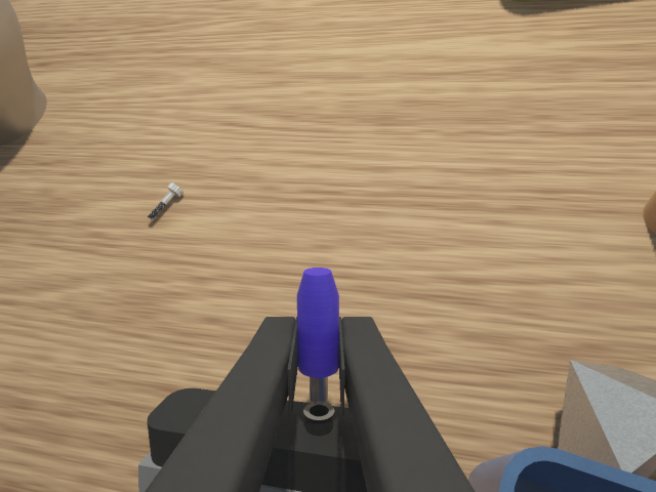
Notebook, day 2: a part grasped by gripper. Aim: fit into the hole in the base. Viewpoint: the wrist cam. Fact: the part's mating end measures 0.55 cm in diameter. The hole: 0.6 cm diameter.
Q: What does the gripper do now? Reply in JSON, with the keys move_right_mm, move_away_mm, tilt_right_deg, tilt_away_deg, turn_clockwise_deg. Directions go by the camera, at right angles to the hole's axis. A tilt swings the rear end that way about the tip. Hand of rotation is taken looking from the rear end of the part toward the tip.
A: {"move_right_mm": 0.0, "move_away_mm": 0.2, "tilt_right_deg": 0, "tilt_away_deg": 0, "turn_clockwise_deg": 0}
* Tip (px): (318, 400)
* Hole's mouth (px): (319, 410)
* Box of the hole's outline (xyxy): [309, 404, 328, 416]
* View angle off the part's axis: 57°
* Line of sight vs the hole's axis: 56°
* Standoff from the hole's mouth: 0.36 cm
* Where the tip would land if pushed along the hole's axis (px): (319, 411)
